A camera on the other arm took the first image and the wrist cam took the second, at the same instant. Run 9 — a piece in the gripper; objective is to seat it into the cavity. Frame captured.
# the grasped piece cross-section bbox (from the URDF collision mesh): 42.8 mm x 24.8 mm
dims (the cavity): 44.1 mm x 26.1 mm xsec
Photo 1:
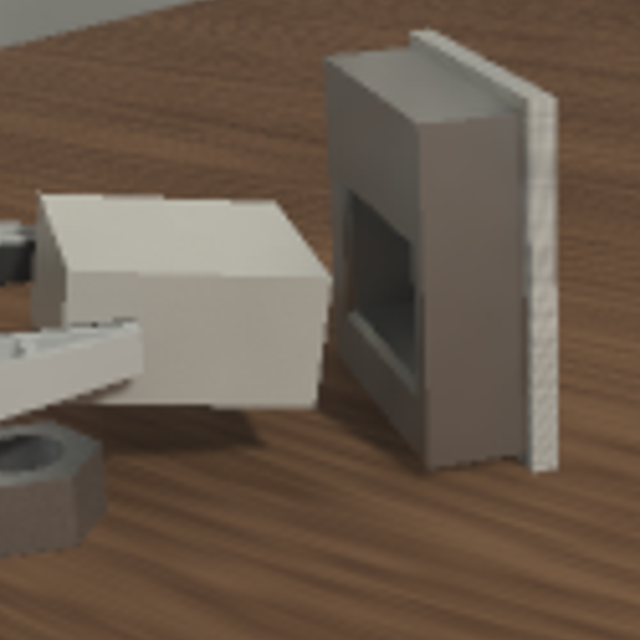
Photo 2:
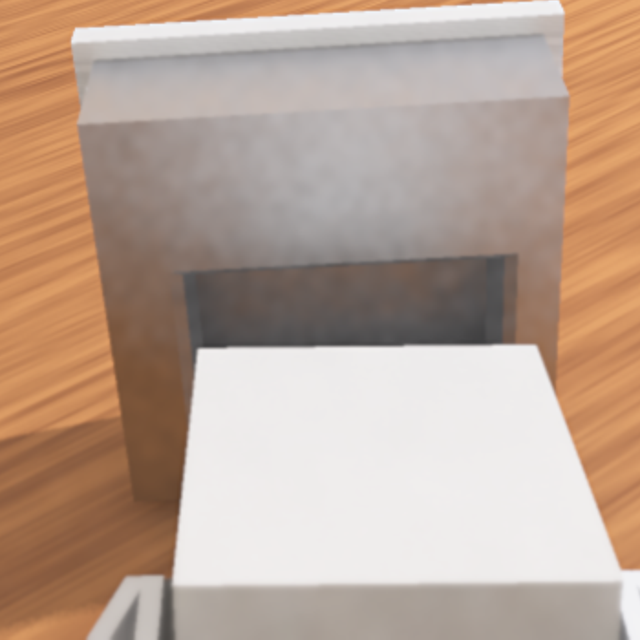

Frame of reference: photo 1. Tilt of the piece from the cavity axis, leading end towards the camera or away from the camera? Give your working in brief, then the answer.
If it were straight, the piece would be seen about 78° from end-on
It's seen about 74° from end-on
Its rear end leans 78 - 74 = 4° towards the camera, so its leading end points away from the camera
Answer: Away

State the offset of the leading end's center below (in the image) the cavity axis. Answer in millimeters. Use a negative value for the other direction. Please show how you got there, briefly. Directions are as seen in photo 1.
Leading end at (294, 300), cavity at (377, 282)
Gap along the axis ≈ 16.8 mm
Pushed straight in, it lands at (379, 288)
Its miss has a component of 6.3 px down in the image
Scale that way ≈ 5.23 px/mm
Offset = 6.3 / 5.23 = 1.2 mm
Answer: 1.2

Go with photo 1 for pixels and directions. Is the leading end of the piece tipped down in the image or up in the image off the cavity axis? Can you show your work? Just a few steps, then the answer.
Leading end at (294, 300)
30 mm back along its center line: (137, 296)
If it were straight, that would be at (137, 319)
The difference has a component of 23.4 px up in the image
At about 5.39 px/mm, that's 23.4 / 5.39 = 4.3 mm
Its rear end leans asin(4.3 / 30) = 8° that way, so its leading end points down in the image
Answer: Down

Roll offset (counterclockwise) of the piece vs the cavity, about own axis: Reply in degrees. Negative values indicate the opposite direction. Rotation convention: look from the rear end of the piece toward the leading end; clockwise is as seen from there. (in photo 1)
-3

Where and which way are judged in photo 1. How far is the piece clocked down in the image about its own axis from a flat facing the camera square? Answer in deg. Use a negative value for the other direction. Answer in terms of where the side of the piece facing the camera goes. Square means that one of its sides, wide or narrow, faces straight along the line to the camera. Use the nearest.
21

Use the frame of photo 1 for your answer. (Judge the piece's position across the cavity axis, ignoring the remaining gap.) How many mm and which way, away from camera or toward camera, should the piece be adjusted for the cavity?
1.3 mm away from the camera.

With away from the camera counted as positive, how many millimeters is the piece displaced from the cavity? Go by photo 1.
-1.3 mm
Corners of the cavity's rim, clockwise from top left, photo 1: (343, 188), (409, 250), (413, 386), (348, 310)
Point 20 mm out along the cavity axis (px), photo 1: (275, 296)
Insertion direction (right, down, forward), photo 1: [0.98, -0.10, 0.20]
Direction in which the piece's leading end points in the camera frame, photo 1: [0.97, 0.06, 0.23]
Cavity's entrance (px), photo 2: (347, 349)
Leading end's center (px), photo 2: (365, 432)
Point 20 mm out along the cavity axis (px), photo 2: (354, 445)
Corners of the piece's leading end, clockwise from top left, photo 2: (198, 349), (535, 345), (525, 511), (204, 514)
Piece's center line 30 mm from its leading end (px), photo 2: (383, 578)
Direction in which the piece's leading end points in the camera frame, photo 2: [0.00, -0.35, 0.94]
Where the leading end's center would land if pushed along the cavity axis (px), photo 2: (358, 352)
